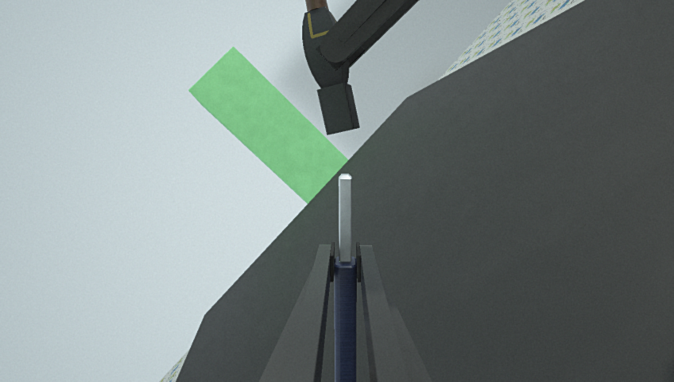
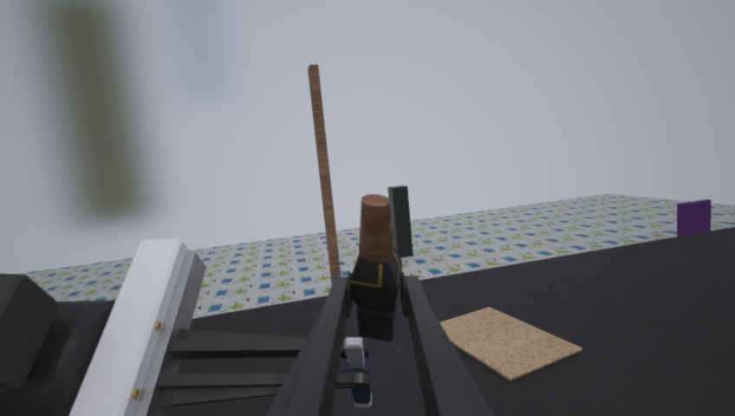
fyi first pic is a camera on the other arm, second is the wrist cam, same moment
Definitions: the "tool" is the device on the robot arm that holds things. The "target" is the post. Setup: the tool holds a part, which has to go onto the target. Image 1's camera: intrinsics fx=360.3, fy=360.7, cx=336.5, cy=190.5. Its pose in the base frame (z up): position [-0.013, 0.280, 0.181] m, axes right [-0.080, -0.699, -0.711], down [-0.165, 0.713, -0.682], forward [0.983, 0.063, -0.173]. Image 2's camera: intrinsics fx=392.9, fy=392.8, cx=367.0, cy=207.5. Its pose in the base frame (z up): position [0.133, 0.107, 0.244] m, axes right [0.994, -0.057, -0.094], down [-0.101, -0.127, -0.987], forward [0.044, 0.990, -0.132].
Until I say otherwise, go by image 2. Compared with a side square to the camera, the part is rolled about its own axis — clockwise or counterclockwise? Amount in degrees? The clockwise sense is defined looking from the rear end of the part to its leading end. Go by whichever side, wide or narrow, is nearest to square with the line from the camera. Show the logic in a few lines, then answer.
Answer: Across its leading end, its midline runs from [361, 324] to [394, 330]
Square to the camera, that would run from [360, 327] to [394, 327]
So it's rolled about 12° clockwise
=> 12 degrees clockwise
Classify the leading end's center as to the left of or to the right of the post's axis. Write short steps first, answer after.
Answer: Leading end at [377, 327], post at [353, 342]
Gap along the axis ≈ 16.8 mm
Pushed straight on, it lands at [377, 340]
Its miss has a component of 24.4 px right
Scale that way ≈ 2.13 px/mm
Offset = 24.4 / 2.13 = 11.5 mm
=> right
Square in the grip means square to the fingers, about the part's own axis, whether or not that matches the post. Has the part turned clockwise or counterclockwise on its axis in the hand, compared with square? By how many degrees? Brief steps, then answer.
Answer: Across its leading end, its midline runs from [361, 324] to [394, 330]
Square in the fingers, that would run from [360, 327] to [394, 327]
So it's rolled about 13° clockwise
=> 13 degrees clockwise
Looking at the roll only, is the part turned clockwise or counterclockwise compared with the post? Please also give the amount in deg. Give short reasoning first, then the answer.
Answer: Across its leading end, its midline runs from [361, 324] to [394, 330]
Matched to the post, that would run from [360, 327] to [394, 327]
So it's rolled about 13° clockwise
=> 13 degrees clockwise
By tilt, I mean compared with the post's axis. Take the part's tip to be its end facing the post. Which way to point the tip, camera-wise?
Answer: Away from the camera.
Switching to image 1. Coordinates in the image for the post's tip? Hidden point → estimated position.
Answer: [345, 174]
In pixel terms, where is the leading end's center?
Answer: [344, 131]
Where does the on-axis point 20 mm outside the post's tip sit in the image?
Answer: [345, 123]
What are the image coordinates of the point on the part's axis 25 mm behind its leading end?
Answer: [331, 71]
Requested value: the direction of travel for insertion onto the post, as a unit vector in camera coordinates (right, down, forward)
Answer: [0.00, 0.99, 0.17]
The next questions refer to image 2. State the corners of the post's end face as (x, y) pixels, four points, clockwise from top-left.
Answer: [346, 338], [360, 338], [360, 345], [346, 345]
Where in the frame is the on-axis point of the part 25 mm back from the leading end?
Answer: [376, 292]
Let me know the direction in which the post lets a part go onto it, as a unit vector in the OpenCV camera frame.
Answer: [0.03, 0.60, 0.80]
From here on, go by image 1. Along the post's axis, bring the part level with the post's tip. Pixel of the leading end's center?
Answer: [344, 171]
